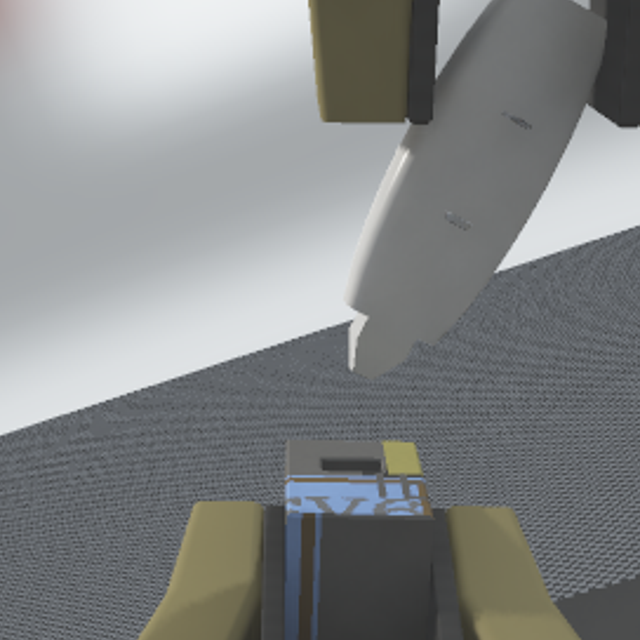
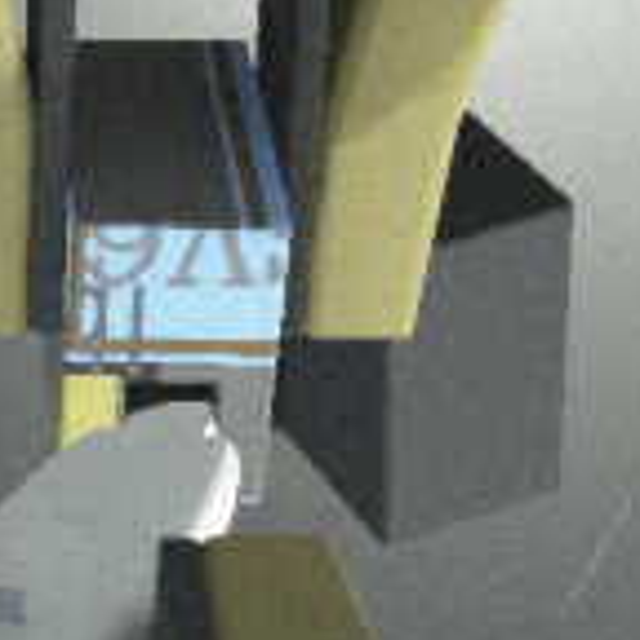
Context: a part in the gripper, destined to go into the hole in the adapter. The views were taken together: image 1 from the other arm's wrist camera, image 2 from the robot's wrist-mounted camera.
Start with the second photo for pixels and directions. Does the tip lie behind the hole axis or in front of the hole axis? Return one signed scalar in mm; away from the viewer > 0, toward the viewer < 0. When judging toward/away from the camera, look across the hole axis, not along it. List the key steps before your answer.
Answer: The second photo: tip at (193, 409), hole at (170, 406)
The first photo: tip at (361, 374), hole at (351, 464)
Let g be the gap along the axis, d the offset away from the second photo's camera, and s the offset to the right in the second photo
s ≈ 1.6 mm
In the second photo it looks 0.4 mm out along the axis: 0.54 g + 0.84 d - 0.01 s = 0.4
In the first photo it looks 9.5 mm out along the axis: 0.94 g + 0.33 d - 0.09 s = 9.5
Solving: g = 13.0 mm, d = -7.9 mm
=> -7.9
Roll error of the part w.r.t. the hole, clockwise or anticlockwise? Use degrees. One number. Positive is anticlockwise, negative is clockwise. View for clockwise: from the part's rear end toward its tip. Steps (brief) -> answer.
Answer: Across its tip, its midline runs from (177, 408) to (210, 410)
Matched to the hole, that would run from (177, 405) to (210, 413)
So it's rolled about 13° anticlockwise
=> +13
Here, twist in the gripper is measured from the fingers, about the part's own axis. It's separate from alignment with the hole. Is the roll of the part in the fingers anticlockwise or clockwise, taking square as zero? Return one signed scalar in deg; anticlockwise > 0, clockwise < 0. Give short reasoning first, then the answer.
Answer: Across its tip, its midline runs from (177, 408) to (210, 410)
Square in the fingers, that would run from (177, 404) to (210, 414)
So it's rolled about 14° anticlockwise
=> +14
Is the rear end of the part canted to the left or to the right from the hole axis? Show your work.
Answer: Tip at (193, 409)
20 mm back along its center line: (80, 571)
If it were straight, that would be at (223, 580)
The difference has a component of 139.7 px to the left
At about 16.11 px/mm, that's 139.7 / 16.11 = 8.7 mm
Its rear end leans asin(8.7 / 20) = 26° that way, so its tip points to the right
=> left
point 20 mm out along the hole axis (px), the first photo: (359, 289)
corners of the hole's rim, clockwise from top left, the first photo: (321, 458), (380, 459), (382, 471), (322, 470)
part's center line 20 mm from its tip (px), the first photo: (454, 200)
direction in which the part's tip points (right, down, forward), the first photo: [-0.45, 0.84, 0.31]
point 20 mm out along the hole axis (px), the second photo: (195, 564)
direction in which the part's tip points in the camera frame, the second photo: [0.45, -0.55, 0.70]
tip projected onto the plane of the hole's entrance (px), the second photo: (177, 312)
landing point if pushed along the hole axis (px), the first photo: (355, 490)
